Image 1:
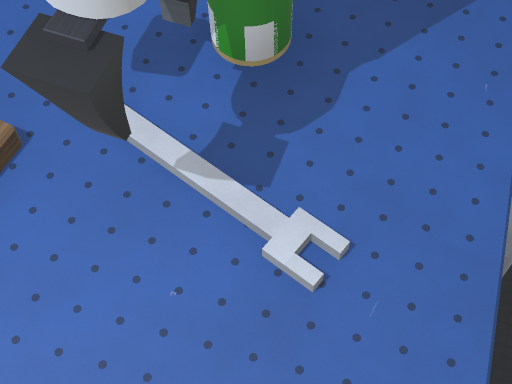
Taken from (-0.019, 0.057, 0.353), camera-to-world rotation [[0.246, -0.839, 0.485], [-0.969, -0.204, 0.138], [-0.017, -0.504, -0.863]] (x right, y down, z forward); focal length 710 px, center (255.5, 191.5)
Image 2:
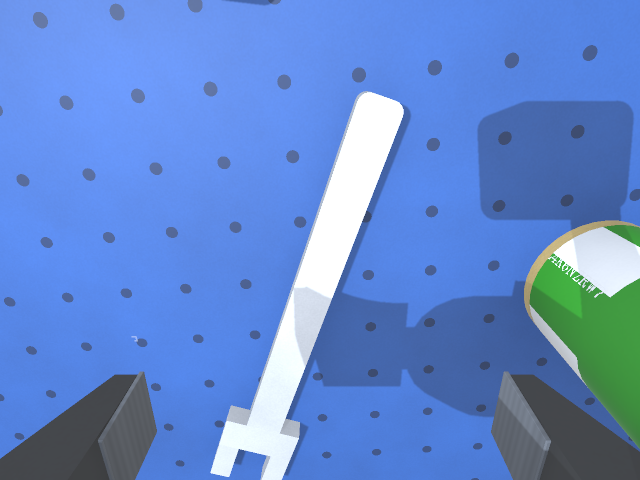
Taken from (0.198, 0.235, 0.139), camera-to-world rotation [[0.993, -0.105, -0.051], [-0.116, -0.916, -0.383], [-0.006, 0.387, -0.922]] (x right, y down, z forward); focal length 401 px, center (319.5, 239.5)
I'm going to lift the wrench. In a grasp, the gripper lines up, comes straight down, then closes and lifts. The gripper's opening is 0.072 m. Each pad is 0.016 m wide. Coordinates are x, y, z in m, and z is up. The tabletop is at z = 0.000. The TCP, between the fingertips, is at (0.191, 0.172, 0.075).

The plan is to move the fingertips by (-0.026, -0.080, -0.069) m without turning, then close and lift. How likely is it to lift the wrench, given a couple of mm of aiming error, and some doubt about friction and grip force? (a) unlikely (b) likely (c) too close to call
c
